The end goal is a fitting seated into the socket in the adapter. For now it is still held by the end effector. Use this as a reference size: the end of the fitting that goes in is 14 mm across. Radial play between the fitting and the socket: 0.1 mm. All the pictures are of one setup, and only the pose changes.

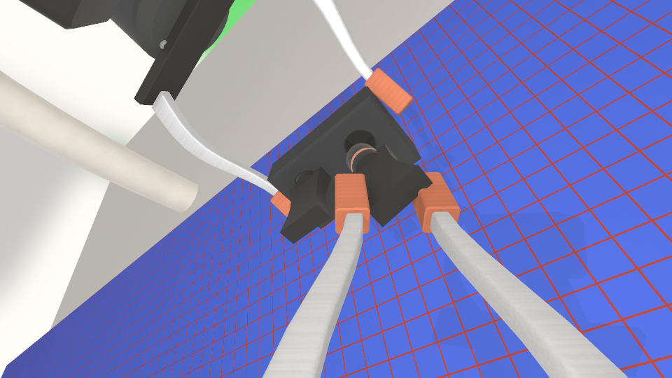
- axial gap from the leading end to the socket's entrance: 5.4 mm

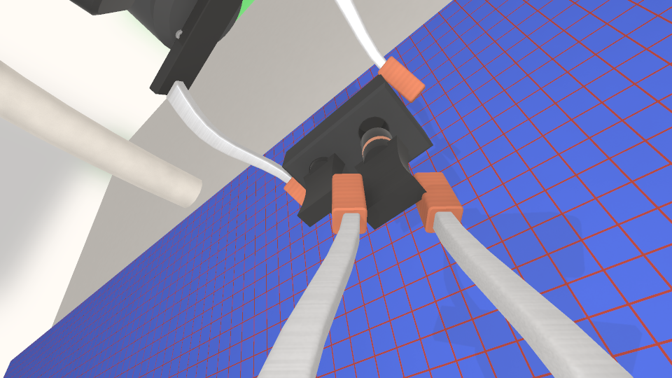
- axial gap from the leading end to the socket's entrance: 10.5 mm

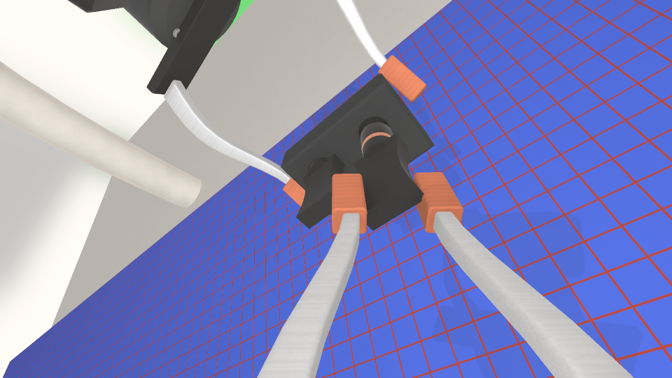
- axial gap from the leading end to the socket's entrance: 8.2 mm
